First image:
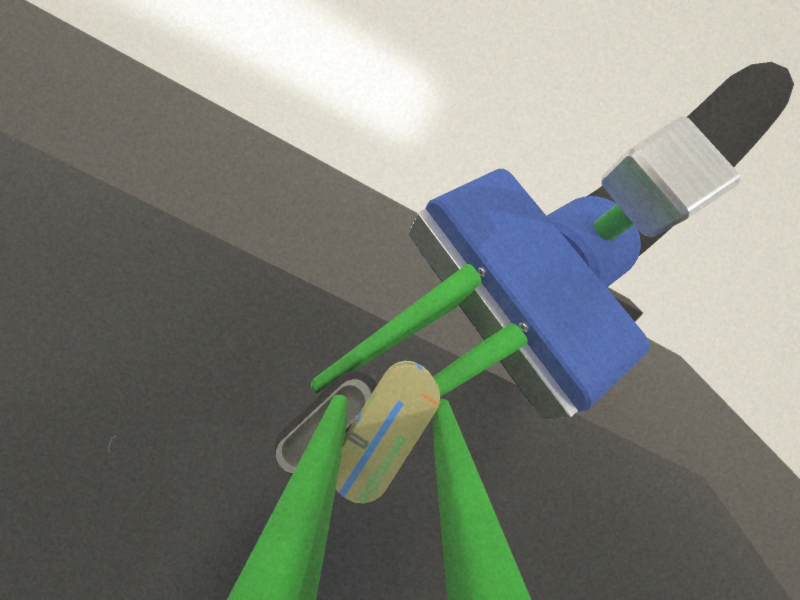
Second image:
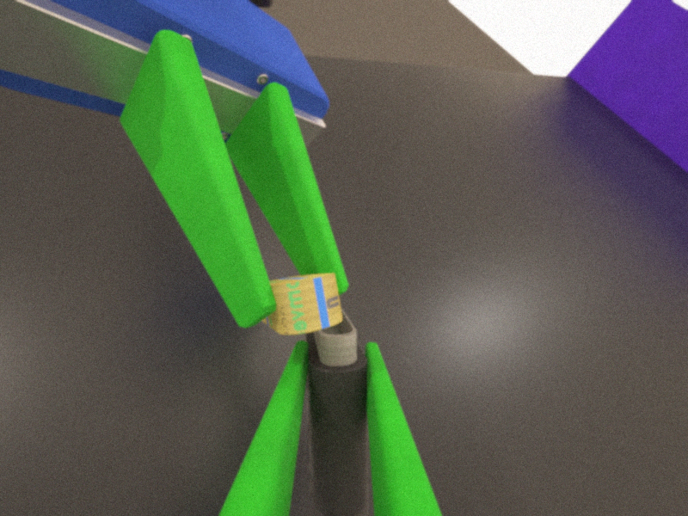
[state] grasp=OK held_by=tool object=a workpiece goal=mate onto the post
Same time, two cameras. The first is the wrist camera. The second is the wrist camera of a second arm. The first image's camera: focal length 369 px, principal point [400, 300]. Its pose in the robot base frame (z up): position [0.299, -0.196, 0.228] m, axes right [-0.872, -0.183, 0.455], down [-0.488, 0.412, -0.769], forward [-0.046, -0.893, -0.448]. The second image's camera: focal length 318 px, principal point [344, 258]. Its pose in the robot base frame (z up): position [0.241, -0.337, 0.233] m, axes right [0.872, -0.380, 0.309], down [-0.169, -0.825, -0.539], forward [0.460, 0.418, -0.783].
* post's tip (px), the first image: [324, 425]
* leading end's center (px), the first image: [385, 421]
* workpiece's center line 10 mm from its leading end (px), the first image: [385, 430]
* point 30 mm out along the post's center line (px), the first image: [308, 437]
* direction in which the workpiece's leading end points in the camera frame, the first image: [-0.05, 0.01, 1.00]
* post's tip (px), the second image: [332, 319]
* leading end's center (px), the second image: [297, 320]
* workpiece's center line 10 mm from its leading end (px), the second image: [292, 292]
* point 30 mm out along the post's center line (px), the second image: [331, 249]
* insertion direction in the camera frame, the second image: [0.01, 0.99, 0.10]
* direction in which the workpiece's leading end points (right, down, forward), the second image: [0.17, 0.98, 0.00]
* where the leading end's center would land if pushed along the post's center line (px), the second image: [298, 337]
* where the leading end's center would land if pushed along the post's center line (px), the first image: [385, 419]
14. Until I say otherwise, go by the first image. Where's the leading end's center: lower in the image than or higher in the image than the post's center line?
higher
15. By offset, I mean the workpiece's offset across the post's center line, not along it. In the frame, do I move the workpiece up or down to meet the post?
down
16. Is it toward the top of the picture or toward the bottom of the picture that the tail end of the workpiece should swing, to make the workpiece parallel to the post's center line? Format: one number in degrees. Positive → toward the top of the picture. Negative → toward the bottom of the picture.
11
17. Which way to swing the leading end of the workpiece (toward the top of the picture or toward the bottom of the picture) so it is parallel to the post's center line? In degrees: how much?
down, 11°
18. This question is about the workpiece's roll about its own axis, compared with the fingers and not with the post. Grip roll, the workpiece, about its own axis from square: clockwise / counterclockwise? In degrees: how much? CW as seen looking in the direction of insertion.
clockwise, 31°
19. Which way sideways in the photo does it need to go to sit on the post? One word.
left
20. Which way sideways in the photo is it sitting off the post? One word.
right
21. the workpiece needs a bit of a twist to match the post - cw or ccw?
cw
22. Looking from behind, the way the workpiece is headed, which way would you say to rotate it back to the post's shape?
Clockwise.
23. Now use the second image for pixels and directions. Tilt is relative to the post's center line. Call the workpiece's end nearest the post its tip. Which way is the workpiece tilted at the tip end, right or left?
Right
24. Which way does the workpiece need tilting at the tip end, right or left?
Left
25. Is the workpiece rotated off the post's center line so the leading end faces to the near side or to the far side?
near side
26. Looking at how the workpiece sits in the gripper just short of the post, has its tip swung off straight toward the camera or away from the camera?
Its tip has swung 6° toward the camera.
